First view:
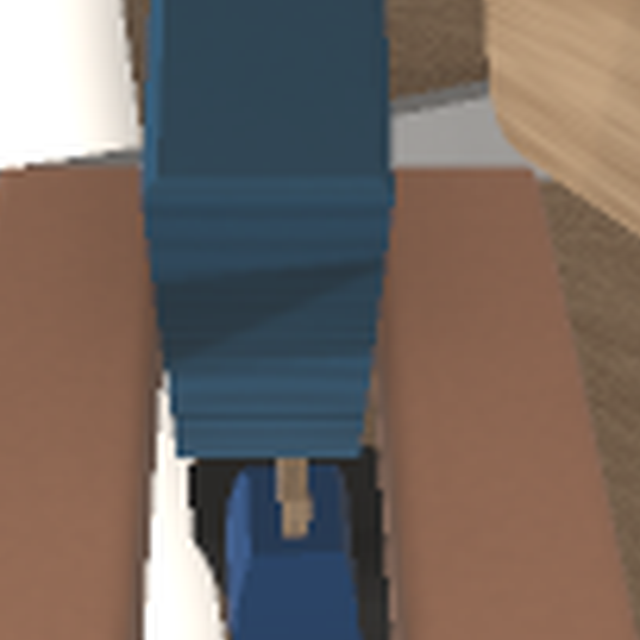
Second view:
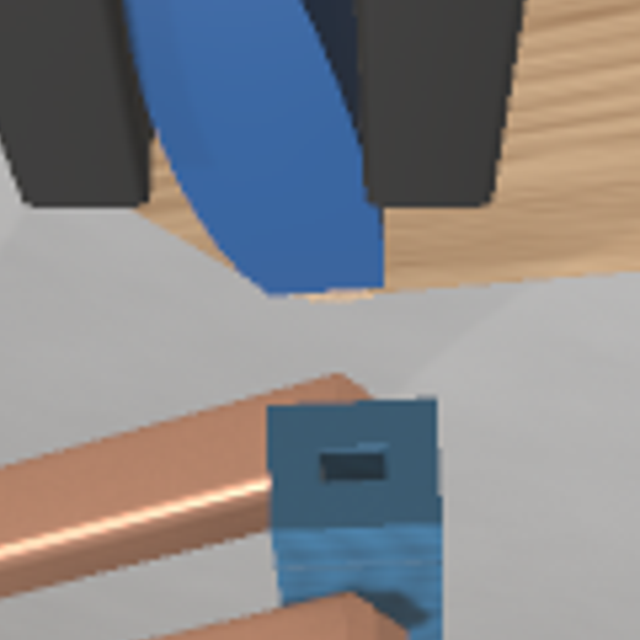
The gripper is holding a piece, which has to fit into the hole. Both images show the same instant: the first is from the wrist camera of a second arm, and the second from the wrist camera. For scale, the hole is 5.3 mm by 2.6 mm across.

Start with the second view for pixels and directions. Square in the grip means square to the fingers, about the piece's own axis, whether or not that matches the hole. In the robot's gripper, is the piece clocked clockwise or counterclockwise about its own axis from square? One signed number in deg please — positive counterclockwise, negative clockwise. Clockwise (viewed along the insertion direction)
0

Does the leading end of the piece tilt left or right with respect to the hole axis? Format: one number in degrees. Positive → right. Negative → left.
8

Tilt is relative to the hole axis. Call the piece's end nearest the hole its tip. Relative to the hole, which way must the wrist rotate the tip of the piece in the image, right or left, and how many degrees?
Left, 8 degrees

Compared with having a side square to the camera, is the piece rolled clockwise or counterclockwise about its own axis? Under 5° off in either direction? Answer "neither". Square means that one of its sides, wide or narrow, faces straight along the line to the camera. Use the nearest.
Clockwise

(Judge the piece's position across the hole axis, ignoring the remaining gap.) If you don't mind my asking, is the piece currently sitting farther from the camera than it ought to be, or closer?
farther

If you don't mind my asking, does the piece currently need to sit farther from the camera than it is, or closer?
closer
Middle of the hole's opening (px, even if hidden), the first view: (267, 357)
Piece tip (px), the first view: (294, 475)
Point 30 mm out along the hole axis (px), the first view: (267, 494)
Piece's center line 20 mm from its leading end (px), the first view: (292, 575)
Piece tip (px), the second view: (342, 289)
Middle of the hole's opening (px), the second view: (353, 464)
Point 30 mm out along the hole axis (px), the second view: (341, 278)
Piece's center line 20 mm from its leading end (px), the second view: (287, 138)
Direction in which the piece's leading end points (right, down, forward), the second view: [0.14, 0.26, 0.96]
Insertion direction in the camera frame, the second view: [-0.01, 0.27, 0.96]
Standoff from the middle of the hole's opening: 24.9 mm
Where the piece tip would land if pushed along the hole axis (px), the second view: (352, 441)
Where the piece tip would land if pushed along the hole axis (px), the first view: (299, 357)

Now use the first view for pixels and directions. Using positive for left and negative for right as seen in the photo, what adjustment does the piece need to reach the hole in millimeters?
+2.0 mm

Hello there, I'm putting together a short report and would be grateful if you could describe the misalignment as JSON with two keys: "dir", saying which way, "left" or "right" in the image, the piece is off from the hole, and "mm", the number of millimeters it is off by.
{"dir": "right", "mm": 2.0}
